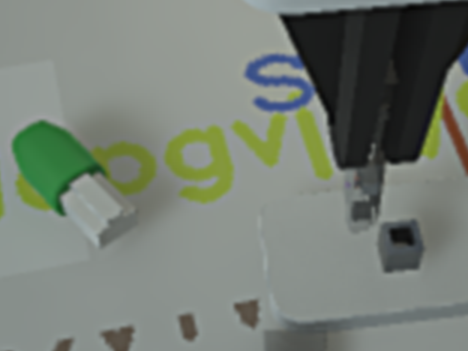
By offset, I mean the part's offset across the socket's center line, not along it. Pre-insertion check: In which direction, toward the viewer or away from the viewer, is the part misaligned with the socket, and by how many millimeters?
Toward the viewer, 3 mm
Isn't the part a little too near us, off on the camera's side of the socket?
Yes
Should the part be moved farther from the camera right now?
Yes
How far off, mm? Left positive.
10 mm
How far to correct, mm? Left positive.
-10 mm
